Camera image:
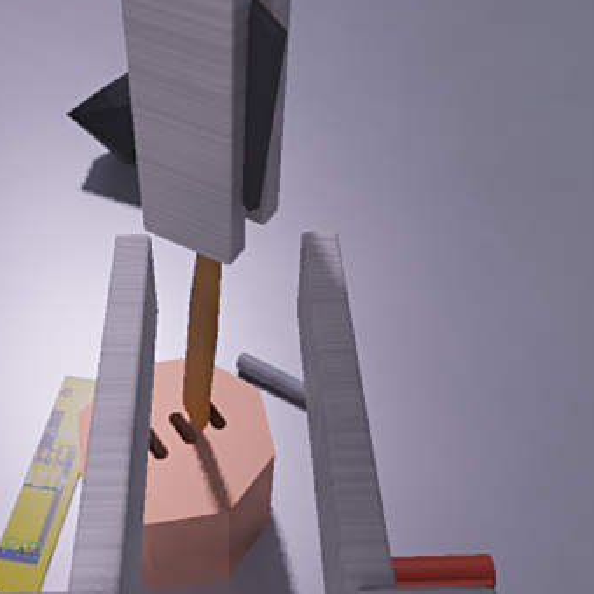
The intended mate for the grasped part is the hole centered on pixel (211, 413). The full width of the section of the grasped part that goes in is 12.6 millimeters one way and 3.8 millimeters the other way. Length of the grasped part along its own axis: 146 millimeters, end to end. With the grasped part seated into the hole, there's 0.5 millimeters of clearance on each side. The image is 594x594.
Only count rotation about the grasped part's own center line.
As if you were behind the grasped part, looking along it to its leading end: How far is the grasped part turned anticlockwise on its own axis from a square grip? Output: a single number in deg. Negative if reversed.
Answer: -31.0

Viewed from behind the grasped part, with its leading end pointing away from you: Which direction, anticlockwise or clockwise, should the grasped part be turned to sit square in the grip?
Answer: anticlockwise

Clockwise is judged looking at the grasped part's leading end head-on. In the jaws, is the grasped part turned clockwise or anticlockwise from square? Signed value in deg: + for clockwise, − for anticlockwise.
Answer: -31.0
